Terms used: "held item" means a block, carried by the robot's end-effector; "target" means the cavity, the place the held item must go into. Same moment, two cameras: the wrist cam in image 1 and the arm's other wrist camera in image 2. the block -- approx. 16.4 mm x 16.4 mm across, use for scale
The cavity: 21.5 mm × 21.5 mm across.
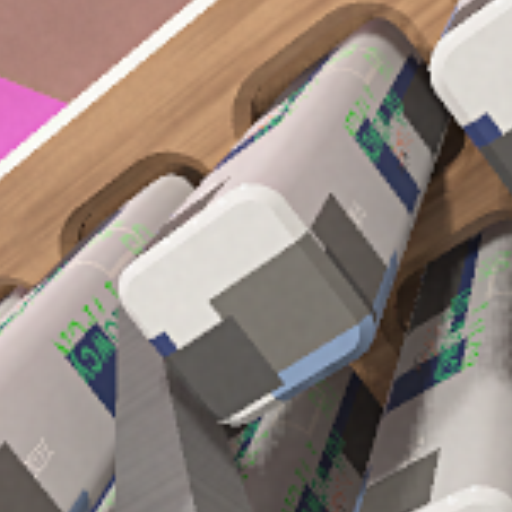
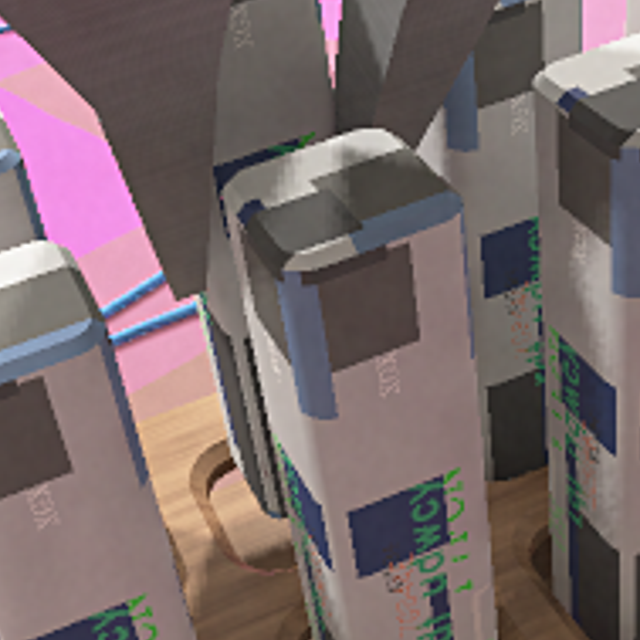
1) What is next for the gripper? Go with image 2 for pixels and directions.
It's lined up and straight, so slide it straight in.
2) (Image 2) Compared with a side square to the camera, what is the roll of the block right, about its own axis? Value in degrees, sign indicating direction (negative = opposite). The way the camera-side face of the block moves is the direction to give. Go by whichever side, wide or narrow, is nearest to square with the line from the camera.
16
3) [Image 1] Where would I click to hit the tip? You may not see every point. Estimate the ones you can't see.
[169, 250]
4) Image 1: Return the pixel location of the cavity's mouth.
[165, 261]
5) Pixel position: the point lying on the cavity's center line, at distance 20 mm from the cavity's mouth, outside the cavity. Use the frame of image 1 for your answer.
[119, 317]
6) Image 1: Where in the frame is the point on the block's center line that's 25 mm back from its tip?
[109, 321]
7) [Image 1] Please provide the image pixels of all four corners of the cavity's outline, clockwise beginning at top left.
[56, 241], [177, 148], [280, 283], [154, 366]
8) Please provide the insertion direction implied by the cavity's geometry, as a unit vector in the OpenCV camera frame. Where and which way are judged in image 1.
[0.34, -0.39, 0.86]
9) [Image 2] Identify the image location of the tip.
[307, 464]
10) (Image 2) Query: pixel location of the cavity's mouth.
[298, 483]
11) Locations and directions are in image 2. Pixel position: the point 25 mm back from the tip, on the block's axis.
[278, 310]
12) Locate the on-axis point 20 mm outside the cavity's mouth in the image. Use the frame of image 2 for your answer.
[274, 363]
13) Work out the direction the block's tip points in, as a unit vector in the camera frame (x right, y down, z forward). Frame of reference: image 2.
[0.18, 0.80, 0.57]
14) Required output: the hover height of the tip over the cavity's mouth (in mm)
1.4
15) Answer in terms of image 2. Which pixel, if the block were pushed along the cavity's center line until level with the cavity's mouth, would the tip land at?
[309, 472]
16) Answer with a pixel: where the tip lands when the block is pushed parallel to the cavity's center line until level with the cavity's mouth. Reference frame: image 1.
[172, 246]
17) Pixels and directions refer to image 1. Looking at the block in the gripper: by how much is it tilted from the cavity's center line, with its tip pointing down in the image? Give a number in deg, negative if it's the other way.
0
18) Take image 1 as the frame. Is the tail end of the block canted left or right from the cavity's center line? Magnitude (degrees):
0°
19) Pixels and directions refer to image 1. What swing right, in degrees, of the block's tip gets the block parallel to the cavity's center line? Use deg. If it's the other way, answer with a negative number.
0
